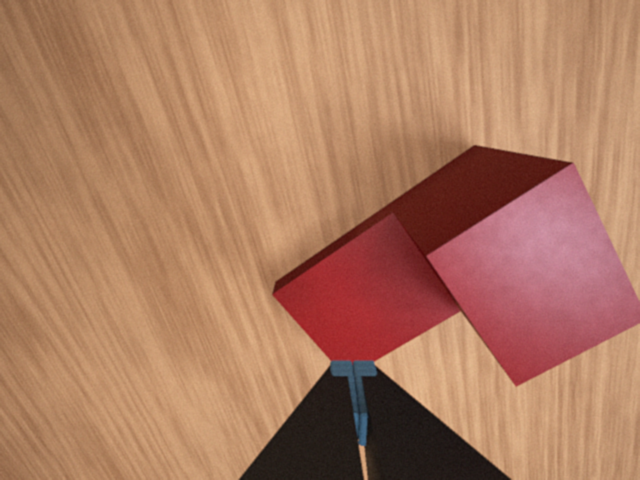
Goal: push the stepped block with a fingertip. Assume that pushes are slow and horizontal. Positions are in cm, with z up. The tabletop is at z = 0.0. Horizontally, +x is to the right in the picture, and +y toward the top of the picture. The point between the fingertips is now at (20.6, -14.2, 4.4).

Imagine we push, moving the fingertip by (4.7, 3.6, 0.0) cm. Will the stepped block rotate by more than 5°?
No

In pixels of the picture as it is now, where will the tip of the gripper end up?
(523, 271)

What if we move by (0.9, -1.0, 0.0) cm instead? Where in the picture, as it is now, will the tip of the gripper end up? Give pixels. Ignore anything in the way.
(379, 399)

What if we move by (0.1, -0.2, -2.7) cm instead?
(348, 328)

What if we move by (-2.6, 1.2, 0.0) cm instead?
(266, 342)

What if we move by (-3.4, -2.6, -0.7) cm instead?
(253, 418)

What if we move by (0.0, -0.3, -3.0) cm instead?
(344, 326)

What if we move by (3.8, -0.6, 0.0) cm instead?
(468, 388)
